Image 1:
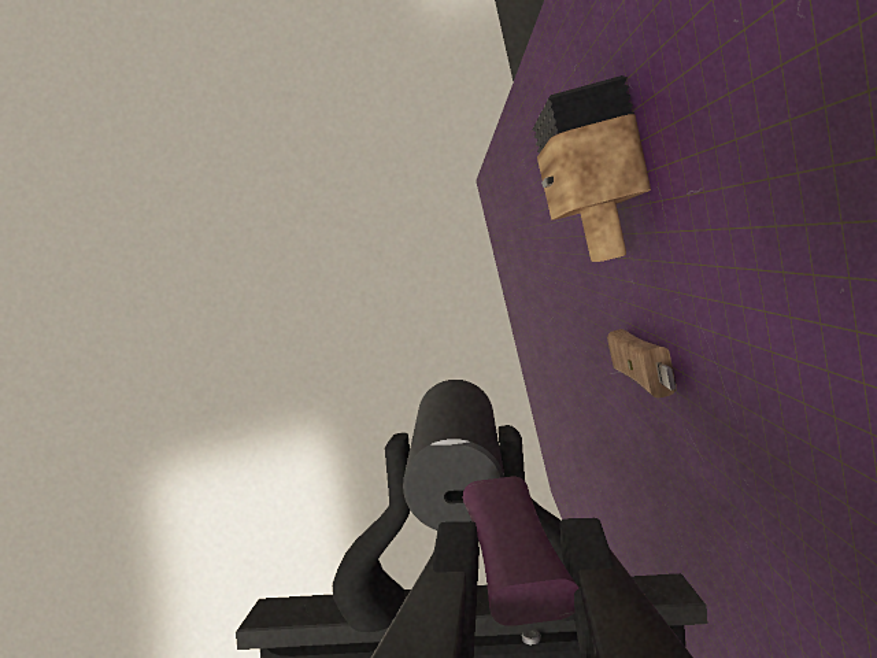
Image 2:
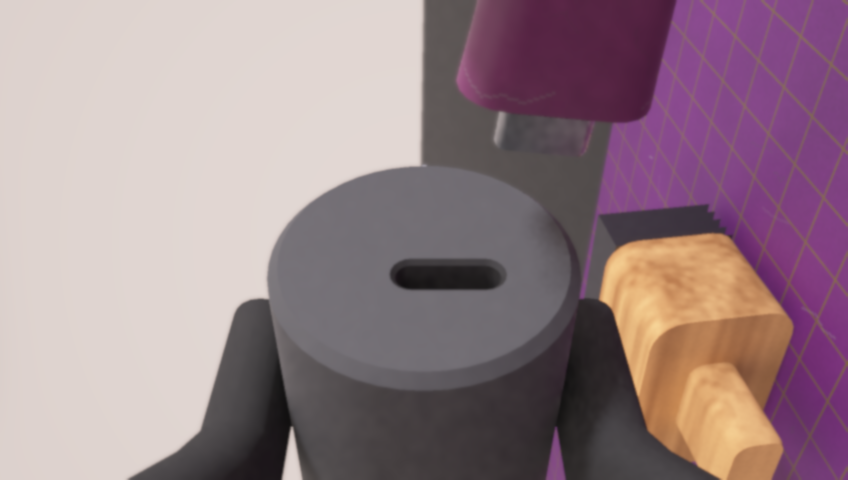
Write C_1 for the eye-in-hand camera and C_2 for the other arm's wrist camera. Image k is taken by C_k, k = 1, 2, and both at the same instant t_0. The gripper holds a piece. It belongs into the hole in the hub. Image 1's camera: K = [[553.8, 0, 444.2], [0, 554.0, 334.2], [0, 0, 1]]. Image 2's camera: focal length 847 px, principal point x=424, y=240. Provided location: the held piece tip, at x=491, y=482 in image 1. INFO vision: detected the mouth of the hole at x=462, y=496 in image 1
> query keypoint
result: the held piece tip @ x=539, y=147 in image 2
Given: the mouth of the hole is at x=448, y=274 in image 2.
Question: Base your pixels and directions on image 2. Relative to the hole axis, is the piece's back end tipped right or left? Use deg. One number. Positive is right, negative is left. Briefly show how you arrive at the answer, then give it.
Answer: Tip at x=539, y=147
10 mm back along its center line: x=567, y=37
If it were straight, that would be at x=552, y=37
The difference has a component of 15.2 px right
At about 13.81 px/mm, that's 15.2 / 13.81 = 1.1 mm
Its back end leans asin(1.1 / 10) = 6° that way, so its tip points left
So: 6
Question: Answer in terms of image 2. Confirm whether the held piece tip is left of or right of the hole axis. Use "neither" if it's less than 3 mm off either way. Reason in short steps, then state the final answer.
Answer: Tip at x=539, y=147, hole at x=448, y=274
Gap along the axis ≈ 7.5 mm
Pushed straight in, it lands at x=531, y=216
Its miss has a component of 78.8 px right
Scale that way ≈ 11.94 px/mm
Offset = 78.8 / 11.94 = 6.6 mm
So: Right
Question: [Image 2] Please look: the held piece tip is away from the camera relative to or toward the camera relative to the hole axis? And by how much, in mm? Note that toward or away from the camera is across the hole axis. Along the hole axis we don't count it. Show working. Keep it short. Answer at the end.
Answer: Image 2: tip at x=539, y=147, hole at x=448, y=274
Image 1: tip at x=491, y=482, hole at x=462, y=496
Let g be the gap along the axis, d the offset away from image 2's camera, and s the offset to the right in image 2
s ≈ 6.6 mm
In image 2 it looks 10.5 mm out along the axis: 0.7 g + 0.71 d - 0.05 s = 10.5
In image 1 it looks -3.1 mm out along the axis: 0.47 g - 0.88 d + 0.03 s = -3.1
Solving: g = 7.6 mm, d = 7.8 mm
So: 7.8 mm away
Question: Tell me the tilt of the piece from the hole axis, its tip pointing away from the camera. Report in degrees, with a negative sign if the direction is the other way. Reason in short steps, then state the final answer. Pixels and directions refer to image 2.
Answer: Tip at x=539, y=147
10 mm back along its center line: x=567, y=37
If it were straight, that would be at x=552, y=37
The difference has a component of 1.1 px away from the camera
At about 6.9 px/mm, that's 1.1 / 6.9 = 0.2 mm
Its back end leans asin(0.2 / 10) = 1° that way, so its tip points toward the camera
So: -1
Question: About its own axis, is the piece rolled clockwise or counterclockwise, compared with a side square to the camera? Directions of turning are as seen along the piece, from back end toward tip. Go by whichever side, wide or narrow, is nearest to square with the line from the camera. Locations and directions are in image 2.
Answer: Counterclockwise
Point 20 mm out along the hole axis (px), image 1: x=463, y=541
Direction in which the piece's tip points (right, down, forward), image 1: [-0.08, -0.19, 0.98]
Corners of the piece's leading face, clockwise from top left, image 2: x=493, y=136, x=583, y=145, x=586, y=158, x=494, y=149
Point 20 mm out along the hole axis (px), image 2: x=454, y=56
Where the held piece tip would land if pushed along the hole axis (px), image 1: x=489, y=468
